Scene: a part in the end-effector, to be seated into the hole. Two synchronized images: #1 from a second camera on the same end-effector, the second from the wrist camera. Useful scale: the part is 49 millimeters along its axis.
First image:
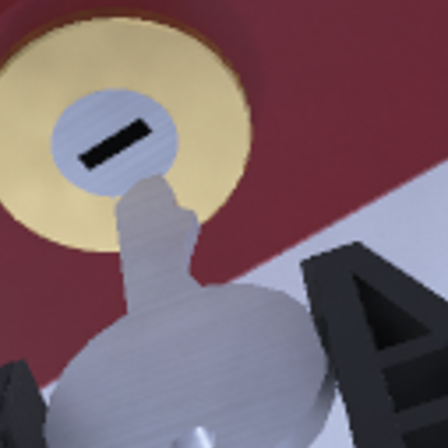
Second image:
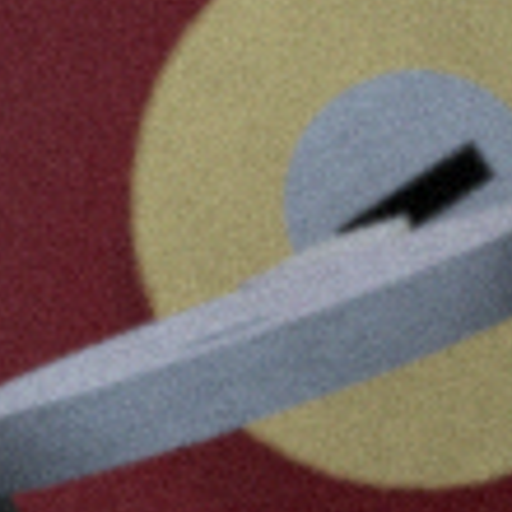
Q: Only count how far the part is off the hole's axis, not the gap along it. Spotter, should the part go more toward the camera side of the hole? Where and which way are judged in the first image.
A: No

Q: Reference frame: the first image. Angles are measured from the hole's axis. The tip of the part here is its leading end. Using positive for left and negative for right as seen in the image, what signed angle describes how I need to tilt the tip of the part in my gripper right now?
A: -2°

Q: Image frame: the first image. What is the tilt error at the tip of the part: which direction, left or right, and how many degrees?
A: Left, 2°

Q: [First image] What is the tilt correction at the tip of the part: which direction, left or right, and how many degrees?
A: Right, 2°

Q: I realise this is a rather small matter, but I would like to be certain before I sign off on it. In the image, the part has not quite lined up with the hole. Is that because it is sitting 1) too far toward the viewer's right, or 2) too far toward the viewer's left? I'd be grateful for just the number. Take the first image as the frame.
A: 1

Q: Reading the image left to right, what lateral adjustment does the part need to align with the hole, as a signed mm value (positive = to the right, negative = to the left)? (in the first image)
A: -3.7 mm

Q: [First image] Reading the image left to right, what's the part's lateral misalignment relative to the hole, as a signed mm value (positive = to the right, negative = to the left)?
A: +3.7 mm

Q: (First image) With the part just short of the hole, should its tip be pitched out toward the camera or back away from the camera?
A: Out toward the camera

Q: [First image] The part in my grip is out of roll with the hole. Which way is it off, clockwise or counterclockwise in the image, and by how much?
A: Clockwise, by 14°.

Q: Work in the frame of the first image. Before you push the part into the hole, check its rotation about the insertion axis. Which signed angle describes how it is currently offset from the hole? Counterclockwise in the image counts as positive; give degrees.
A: -14°
